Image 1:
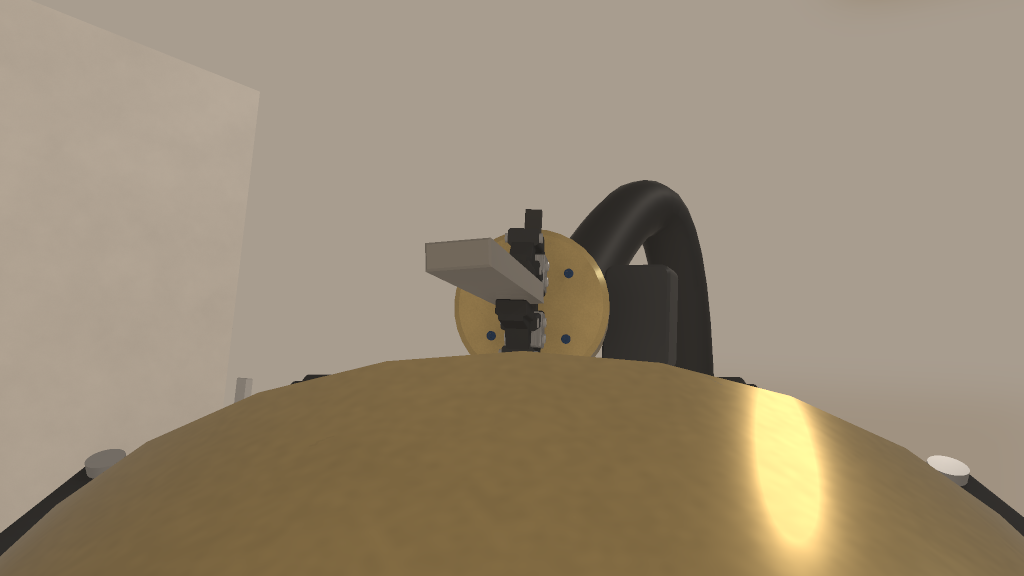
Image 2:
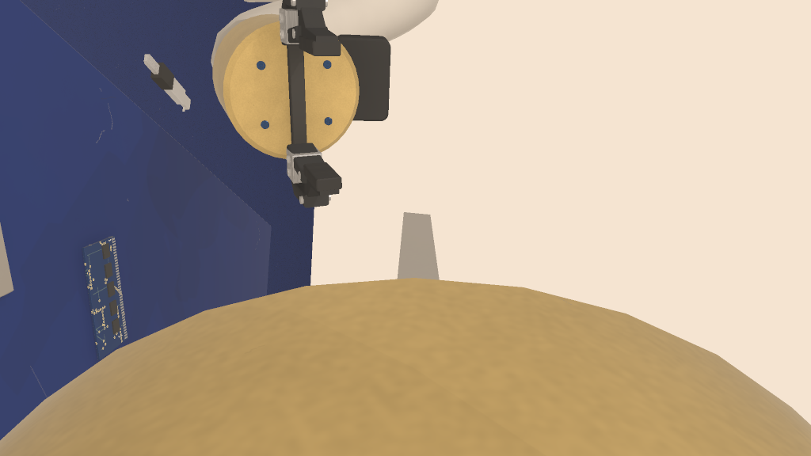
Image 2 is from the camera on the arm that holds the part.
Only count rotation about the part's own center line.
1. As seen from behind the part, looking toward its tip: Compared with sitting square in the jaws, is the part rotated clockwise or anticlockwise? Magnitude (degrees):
5 degrees clockwise

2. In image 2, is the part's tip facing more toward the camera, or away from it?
Away

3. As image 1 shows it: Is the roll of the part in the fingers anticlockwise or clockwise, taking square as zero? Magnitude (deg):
5 degrees anticlockwise
